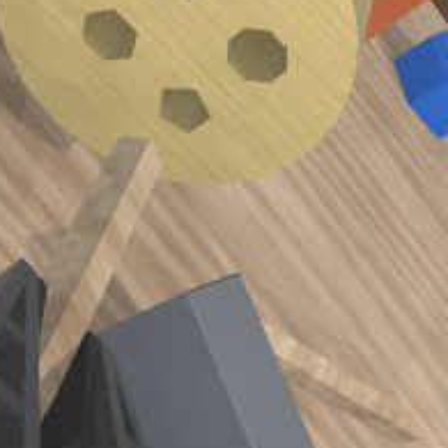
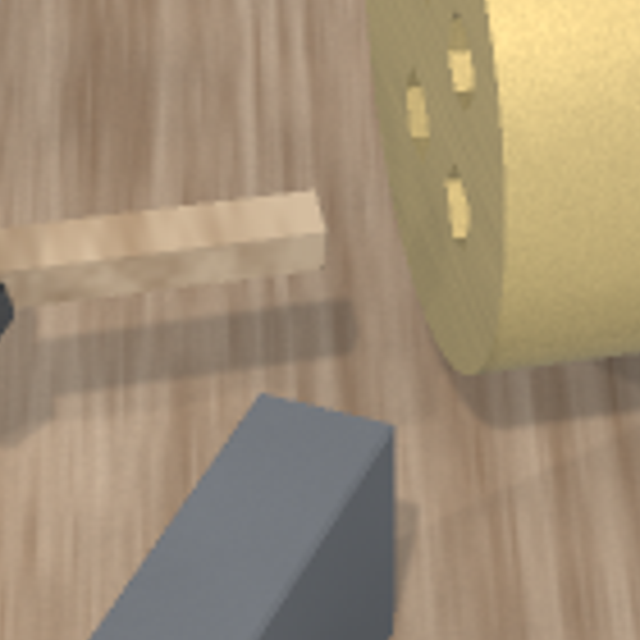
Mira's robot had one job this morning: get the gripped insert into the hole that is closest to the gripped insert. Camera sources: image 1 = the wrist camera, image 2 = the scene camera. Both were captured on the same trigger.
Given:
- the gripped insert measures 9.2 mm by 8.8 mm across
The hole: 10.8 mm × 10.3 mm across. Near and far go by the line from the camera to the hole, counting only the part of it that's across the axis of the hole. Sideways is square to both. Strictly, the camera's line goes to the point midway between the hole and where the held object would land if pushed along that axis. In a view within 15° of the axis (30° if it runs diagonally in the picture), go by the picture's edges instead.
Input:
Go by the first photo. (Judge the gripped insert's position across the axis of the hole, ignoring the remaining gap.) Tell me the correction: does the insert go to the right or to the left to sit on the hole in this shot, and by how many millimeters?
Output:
To the right, 3.2 millimeters
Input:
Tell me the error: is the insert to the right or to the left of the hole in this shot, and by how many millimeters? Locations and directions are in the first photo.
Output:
To the left, 3.2 millimeters
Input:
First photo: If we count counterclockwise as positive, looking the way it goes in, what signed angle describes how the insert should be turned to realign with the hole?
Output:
6.0°
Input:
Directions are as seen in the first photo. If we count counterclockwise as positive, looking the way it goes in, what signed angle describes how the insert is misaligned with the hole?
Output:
-6.0°
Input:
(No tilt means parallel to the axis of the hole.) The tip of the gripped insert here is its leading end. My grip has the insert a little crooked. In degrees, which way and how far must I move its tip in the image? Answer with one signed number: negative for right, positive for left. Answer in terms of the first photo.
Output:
-2.5°
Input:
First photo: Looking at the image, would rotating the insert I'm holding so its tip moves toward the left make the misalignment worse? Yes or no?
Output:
Yes
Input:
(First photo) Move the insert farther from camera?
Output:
No
